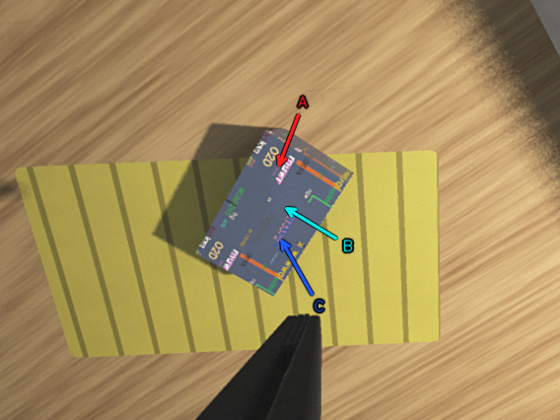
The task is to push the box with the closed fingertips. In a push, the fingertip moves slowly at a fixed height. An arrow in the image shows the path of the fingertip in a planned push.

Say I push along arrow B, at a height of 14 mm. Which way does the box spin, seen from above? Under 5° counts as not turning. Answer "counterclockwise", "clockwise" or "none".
none
